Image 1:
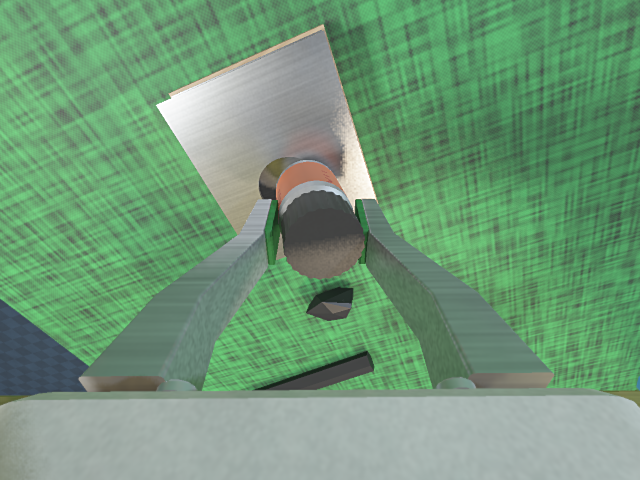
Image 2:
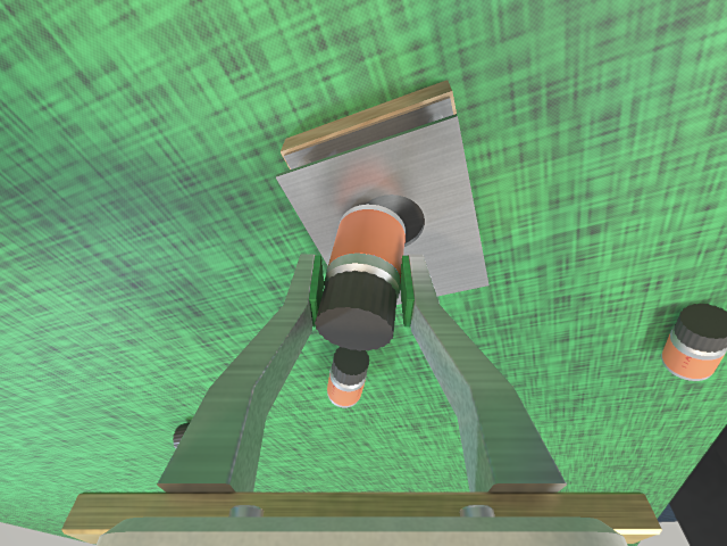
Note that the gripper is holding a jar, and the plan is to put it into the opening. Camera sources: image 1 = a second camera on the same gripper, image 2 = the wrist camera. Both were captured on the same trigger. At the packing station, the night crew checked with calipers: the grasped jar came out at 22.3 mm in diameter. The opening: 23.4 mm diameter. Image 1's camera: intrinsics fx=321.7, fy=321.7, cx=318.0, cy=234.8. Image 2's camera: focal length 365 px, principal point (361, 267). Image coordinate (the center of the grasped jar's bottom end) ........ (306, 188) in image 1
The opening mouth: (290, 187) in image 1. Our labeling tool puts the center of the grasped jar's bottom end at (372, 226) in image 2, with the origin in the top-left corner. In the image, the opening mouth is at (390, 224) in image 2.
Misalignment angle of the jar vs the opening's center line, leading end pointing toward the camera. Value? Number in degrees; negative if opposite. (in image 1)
-5
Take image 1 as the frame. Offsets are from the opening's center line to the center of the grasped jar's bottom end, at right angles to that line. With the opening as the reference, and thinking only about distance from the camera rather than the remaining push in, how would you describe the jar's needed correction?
Further from the camera
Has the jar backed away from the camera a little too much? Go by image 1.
No
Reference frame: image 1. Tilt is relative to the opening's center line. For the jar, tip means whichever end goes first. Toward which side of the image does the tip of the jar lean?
Left
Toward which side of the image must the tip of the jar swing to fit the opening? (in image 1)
Right
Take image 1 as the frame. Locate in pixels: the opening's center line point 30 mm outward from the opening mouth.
(286, 231)
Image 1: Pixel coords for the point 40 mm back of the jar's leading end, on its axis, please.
(324, 243)
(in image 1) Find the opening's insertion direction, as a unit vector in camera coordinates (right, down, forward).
[-0.04, -0.55, 0.83]
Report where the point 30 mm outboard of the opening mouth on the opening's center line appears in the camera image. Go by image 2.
(392, 288)
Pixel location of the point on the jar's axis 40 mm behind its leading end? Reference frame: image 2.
(354, 326)
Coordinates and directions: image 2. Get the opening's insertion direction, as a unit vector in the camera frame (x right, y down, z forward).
[0.03, -0.70, 0.72]
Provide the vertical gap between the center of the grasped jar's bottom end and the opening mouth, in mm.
1.4 mm
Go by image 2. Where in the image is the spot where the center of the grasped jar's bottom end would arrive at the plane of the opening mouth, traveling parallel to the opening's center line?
(372, 224)
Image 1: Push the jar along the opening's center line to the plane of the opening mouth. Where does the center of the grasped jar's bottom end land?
(306, 186)
